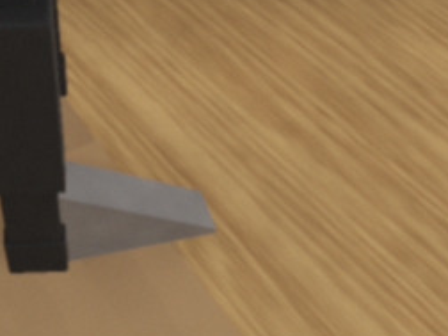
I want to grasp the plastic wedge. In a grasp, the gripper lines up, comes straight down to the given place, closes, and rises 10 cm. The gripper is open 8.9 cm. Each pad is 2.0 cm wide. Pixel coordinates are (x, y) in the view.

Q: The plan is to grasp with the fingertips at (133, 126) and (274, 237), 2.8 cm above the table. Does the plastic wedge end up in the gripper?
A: No
